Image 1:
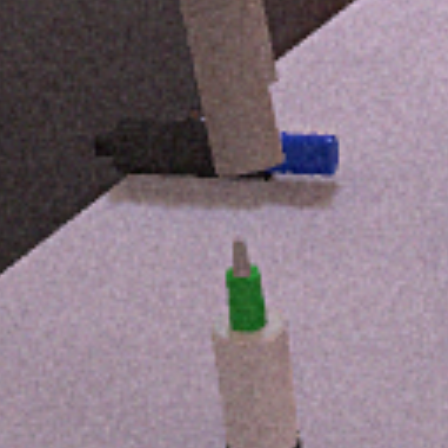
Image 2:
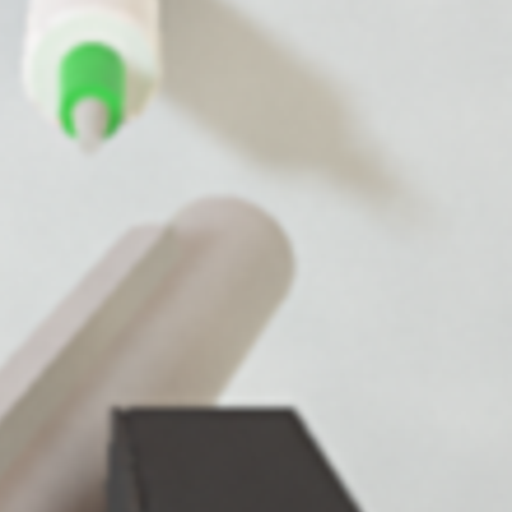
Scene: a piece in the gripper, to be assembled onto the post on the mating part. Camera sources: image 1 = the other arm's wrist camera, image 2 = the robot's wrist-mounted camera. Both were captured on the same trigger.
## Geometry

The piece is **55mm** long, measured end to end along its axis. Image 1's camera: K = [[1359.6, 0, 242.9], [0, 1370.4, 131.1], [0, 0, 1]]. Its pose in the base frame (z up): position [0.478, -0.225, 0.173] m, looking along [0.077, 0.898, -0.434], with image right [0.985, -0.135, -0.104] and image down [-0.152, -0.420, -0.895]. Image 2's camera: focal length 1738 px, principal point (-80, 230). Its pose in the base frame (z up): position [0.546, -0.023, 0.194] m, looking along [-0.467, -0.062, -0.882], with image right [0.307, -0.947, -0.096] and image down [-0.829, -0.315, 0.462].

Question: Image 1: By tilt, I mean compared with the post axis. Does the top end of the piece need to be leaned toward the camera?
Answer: Yes
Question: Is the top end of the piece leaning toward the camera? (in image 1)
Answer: No
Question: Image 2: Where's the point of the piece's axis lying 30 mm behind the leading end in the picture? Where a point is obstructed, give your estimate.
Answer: (75, 457)
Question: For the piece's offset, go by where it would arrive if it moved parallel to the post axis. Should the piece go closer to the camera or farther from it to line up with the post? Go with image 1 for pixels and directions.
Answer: Farther
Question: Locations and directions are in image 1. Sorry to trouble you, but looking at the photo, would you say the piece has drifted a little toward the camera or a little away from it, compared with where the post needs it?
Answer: toward
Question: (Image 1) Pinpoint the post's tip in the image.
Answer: (238, 239)
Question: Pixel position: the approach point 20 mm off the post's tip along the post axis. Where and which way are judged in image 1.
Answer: (224, 122)
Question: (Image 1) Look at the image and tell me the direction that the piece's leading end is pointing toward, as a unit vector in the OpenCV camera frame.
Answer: [0.20, 0.97, 0.10]
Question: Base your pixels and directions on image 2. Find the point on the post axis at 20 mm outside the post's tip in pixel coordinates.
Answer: (87, 262)
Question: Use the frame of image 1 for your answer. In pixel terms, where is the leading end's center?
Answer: (250, 168)
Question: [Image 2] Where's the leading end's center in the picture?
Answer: (227, 258)
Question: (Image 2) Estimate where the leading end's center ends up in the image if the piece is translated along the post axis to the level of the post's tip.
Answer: (215, 158)
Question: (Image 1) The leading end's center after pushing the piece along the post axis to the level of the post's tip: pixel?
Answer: (262, 269)
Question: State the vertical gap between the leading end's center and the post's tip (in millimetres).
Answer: 16.9 mm
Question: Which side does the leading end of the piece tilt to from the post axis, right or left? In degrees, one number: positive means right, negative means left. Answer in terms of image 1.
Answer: 5
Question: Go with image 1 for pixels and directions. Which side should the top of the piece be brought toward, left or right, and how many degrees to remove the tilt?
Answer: Right, 5°
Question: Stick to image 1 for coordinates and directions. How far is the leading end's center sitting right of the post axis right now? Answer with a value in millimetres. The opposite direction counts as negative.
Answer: 3.1
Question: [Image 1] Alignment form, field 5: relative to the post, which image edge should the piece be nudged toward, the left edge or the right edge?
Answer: Left edge
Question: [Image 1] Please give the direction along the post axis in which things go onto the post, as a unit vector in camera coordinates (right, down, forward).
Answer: [0.10, 0.89, 0.43]
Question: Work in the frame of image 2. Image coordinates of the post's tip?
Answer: (90, 144)
